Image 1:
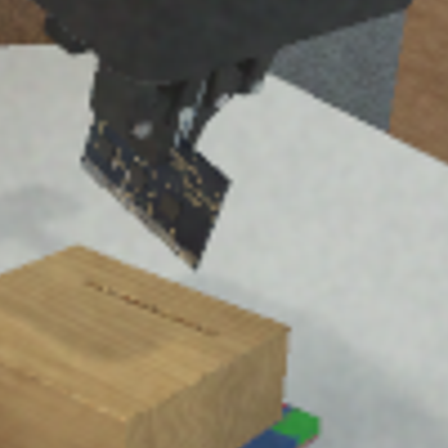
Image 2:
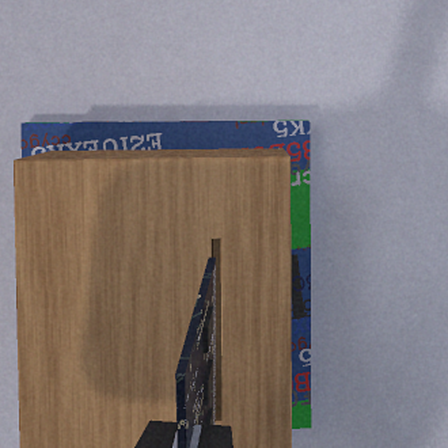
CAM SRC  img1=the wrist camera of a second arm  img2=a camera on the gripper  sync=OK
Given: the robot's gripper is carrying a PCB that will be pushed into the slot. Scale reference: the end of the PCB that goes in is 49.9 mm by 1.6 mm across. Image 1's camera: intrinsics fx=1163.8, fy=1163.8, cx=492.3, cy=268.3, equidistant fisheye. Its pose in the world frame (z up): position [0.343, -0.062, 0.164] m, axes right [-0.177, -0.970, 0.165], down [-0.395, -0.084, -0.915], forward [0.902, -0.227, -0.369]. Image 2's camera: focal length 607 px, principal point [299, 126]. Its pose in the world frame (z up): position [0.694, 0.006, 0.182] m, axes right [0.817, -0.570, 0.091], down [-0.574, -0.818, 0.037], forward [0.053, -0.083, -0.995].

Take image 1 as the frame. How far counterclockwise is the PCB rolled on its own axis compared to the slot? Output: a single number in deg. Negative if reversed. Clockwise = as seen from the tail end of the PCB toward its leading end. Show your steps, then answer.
Across its leading end, its midline runs from [82, 166] to [194, 269]
Matched to the slot, that would run from [79, 168] to [197, 267]
So it's rolled about 3° clockwise
So: -3
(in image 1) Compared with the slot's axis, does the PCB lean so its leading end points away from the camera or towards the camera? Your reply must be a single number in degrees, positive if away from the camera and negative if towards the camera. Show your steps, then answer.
If it were straight, the PCB would be seen about 69° from end-on
It's seen about 51° from end-on
Its tail end leans 69 - 51 = 18° towards the camera, so its leading end points away from the camera
So: 18
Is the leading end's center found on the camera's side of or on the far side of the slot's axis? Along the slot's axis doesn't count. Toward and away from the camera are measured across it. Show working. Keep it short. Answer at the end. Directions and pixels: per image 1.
Image 1: leading end at [136, 216], slot at [147, 307]
Image 2: leading end at [212, 346], slot at [217, 330]
Let g be the gap along the axis, d the offset away from image 1's camera, and s the offset to the right in image 1
s ≈ -4.7 mm
In image 1 it looks 25.5 mm out along the axis: 0.9 g + 0.43 d = 25.5
In image 2 it looks 3.6 mm out along the axis: 0.35 g - 0.68 d + 0.65 s = 3.6
Solving: g = 26.5 mm, d = 3.8 mm
So: far side
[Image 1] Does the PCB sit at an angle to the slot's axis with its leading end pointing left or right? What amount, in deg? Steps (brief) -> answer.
Leading end at [136, 216]
10 mm back along its center line: [145, 190]
If it were straight, that would be at [138, 183]
The difference has a component of 7.1 px right
At about 3.52 px/mm, that's 7.1 / 3.52 = 2.0 mm
Its tail end leans asin(2.0 / 10) = 12° that way, so its leading end points left
So: 12° left
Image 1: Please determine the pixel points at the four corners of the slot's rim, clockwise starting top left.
[82, 282], [87, 280], [219, 333], [214, 336]
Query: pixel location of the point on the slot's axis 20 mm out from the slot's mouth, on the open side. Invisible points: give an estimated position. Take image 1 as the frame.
[151, 243]
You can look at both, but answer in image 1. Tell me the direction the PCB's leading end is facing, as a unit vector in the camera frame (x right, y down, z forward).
[-0.43, 0.71, 0.56]
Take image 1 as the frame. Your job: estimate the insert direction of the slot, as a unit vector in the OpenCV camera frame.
[-0.16, 0.91, 0.37]
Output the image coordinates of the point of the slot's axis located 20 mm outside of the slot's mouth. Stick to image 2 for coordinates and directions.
[213, 361]
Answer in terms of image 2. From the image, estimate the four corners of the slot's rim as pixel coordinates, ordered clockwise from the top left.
[211, 239], [220, 239], [222, 421], [213, 421]
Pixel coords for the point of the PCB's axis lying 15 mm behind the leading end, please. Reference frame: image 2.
[200, 399]
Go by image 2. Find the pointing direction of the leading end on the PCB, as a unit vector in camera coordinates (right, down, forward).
[0.03, -0.39, 0.92]
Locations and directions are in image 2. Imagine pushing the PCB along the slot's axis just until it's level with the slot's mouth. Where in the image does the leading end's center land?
[217, 308]
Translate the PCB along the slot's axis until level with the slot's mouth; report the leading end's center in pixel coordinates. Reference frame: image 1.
[132, 300]
